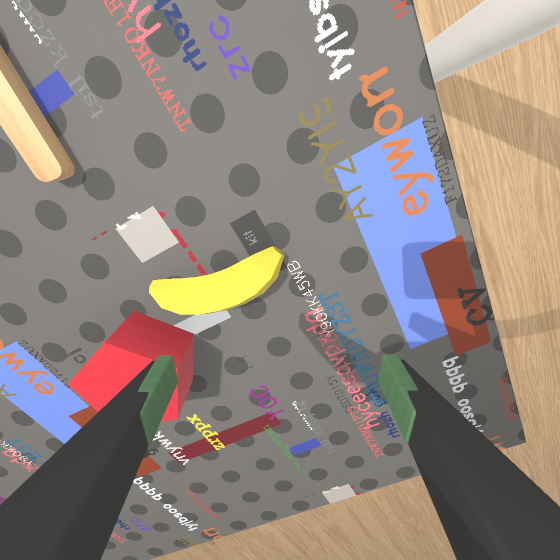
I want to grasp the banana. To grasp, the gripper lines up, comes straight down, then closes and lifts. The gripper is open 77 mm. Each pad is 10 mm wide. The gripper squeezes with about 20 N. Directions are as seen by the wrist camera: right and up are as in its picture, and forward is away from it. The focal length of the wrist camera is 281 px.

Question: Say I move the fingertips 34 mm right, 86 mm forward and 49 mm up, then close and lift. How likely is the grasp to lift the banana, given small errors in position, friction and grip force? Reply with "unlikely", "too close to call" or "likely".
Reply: unlikely

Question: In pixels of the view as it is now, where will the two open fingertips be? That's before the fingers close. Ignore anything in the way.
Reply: (272, 257) and (385, 257)
